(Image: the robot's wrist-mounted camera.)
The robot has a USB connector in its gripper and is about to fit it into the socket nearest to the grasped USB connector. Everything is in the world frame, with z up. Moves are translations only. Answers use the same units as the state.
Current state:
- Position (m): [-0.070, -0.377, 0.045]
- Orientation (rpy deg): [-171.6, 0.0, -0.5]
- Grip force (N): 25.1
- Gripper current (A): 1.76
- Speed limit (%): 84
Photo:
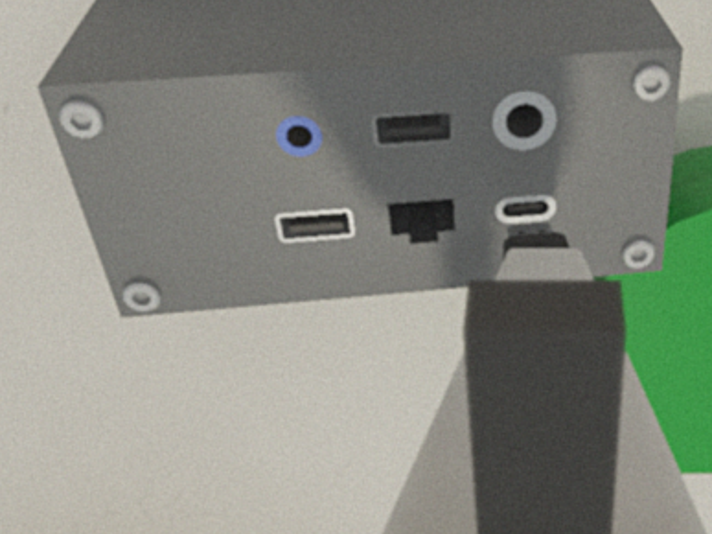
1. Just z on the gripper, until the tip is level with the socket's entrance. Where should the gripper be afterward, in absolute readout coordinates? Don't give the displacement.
[-0.070, -0.377, 0.038]
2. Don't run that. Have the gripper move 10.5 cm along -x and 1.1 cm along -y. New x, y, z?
[-0.175, -0.388, 0.045]
